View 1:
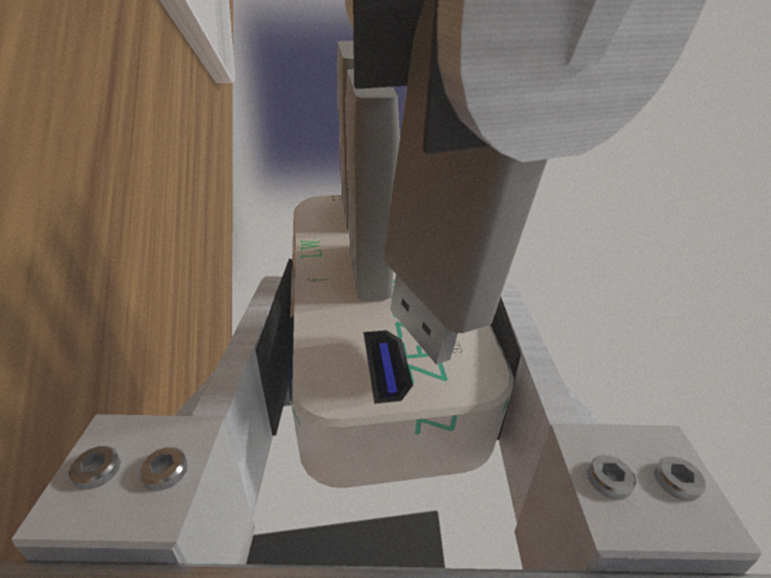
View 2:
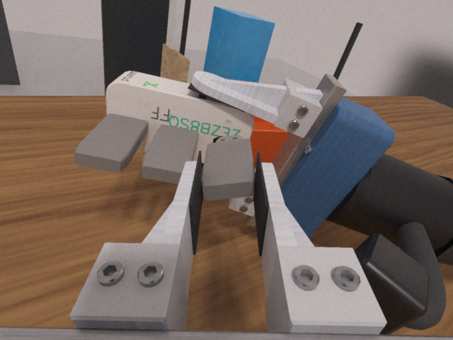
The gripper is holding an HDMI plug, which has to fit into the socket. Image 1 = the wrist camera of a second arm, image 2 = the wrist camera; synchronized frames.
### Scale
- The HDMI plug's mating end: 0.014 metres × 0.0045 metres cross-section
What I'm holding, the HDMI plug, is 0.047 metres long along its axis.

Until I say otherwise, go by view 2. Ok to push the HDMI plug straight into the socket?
Not yet. Tilt the HDMI plug's rear end 6° away from the viewer, pivoting on its leading end. Turn it 21° clockwise, as seen from its rear end. Shift the HDMI plug 1 mm to the left and 6 mm away from the viewer. Then guide it straight in.
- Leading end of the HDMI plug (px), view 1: (422, 333)
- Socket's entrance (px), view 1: (387, 363)
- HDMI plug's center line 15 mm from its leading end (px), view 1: (440, 256)
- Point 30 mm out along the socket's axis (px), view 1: (394, 205)
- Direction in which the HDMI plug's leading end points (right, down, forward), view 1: [-0.12, 0.80, 0.59]
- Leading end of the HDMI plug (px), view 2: (229, 139)
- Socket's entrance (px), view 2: (227, 143)
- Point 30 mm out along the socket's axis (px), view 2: (226, 175)
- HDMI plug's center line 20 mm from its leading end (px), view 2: (229, 157)
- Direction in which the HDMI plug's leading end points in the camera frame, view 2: [0.02, -0.49, 0.87]
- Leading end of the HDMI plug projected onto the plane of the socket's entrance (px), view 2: (229, 134)
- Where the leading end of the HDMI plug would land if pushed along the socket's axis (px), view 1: (419, 359)
